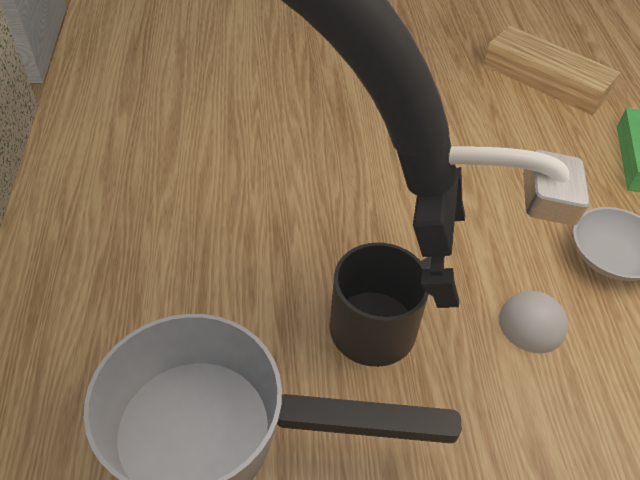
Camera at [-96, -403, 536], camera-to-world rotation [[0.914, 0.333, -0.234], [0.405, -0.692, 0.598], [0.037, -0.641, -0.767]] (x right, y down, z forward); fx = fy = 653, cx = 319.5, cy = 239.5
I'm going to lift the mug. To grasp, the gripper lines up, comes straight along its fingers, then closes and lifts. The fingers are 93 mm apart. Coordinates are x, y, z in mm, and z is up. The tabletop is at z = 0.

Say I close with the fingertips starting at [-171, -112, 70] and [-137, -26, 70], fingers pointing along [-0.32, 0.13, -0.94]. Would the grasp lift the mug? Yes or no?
Yes
